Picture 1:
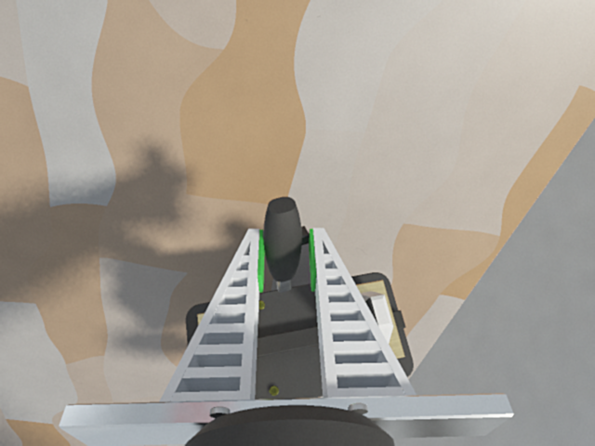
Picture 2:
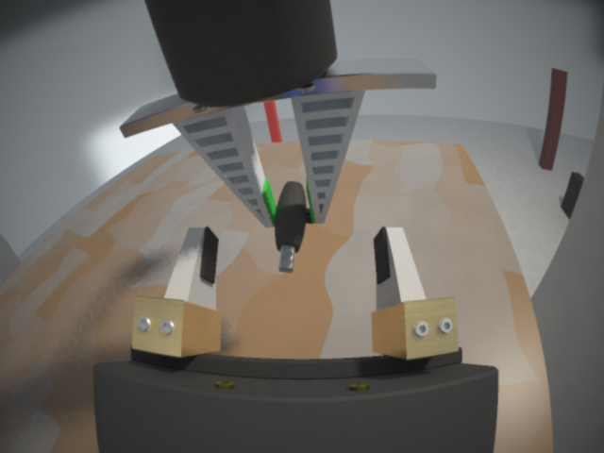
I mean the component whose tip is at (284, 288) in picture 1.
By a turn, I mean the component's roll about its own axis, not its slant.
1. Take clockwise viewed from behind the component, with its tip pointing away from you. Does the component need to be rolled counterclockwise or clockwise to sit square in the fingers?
clockwise

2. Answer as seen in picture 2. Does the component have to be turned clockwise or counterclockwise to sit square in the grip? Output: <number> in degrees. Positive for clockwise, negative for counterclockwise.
-19

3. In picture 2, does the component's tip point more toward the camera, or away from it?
toward

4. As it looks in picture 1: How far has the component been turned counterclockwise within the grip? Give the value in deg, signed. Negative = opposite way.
19
